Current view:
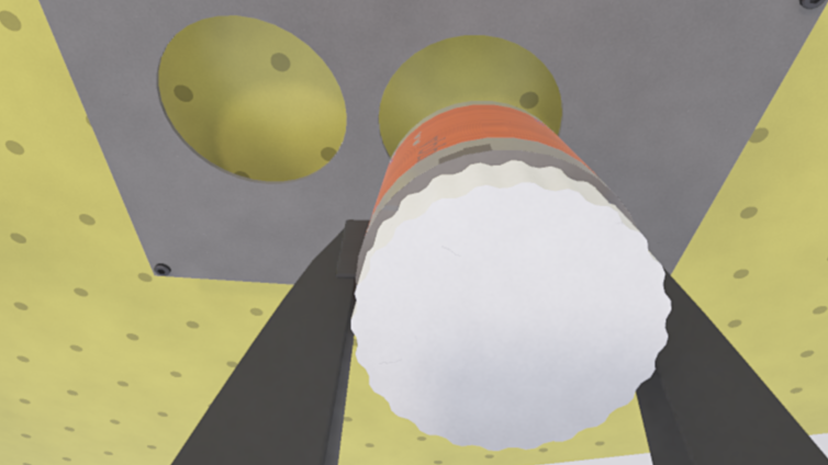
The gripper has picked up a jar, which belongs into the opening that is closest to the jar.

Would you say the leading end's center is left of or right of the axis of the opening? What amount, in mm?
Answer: right, 0.6 mm
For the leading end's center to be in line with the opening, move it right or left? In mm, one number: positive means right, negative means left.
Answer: -0.6
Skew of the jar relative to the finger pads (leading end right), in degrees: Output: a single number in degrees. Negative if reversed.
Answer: 0
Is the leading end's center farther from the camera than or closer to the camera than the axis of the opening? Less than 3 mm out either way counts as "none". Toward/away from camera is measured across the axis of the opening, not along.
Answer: farther
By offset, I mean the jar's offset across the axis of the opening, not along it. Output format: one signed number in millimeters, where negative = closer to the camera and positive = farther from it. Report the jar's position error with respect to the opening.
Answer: 5.0
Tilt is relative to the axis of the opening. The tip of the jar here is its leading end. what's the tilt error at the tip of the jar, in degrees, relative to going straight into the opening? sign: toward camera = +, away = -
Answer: -18°
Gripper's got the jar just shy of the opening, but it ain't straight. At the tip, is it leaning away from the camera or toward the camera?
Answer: Away
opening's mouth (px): [469, 125]
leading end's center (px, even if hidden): [477, 193]
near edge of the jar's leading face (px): [468, 107]
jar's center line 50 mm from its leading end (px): [495, 273]
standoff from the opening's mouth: 31.5 mm
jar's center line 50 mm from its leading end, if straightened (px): [490, 330]
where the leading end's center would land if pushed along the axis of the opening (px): [472, 138]
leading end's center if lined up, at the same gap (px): [474, 180]
